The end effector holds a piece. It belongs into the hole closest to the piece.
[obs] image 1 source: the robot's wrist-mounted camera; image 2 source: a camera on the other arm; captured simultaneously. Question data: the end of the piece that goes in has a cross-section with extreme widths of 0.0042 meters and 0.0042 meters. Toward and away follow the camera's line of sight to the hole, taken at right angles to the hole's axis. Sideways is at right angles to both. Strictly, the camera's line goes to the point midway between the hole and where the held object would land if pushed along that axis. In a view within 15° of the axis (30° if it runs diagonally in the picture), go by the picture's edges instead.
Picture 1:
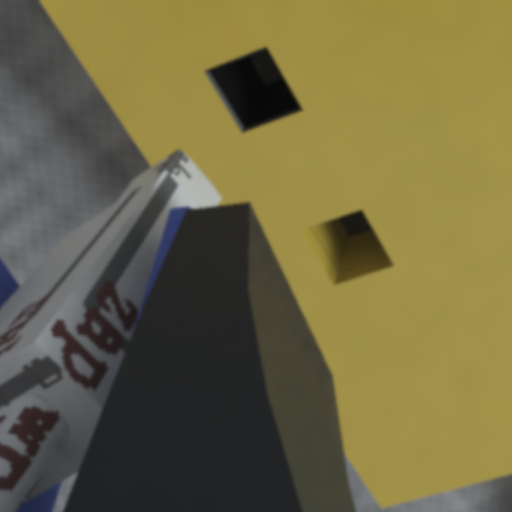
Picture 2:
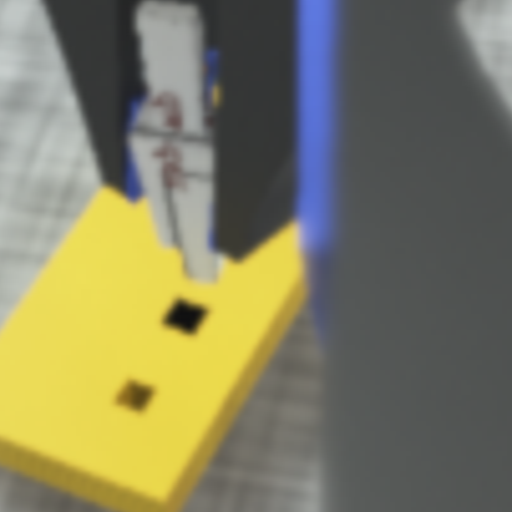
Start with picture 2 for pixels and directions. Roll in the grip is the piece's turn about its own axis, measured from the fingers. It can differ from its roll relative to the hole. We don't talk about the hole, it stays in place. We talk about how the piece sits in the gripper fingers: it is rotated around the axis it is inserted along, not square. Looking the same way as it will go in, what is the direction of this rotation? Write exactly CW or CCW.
CCW
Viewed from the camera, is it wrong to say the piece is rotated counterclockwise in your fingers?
No
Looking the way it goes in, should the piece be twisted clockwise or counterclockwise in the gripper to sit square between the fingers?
It should be twisted clockwise in the gripper.
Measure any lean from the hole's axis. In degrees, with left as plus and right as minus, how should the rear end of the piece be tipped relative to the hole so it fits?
-2°
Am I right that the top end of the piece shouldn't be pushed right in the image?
No
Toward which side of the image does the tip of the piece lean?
Right
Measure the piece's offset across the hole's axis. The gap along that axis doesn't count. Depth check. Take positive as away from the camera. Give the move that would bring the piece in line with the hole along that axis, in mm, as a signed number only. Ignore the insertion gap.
+1.1
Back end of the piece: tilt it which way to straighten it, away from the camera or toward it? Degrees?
Away from the camera, 3°
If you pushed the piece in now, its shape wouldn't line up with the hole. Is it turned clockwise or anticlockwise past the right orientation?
It's turned anticlockwise past it.
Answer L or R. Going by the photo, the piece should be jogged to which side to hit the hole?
L
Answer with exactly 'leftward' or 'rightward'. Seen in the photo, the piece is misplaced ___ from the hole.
rightward
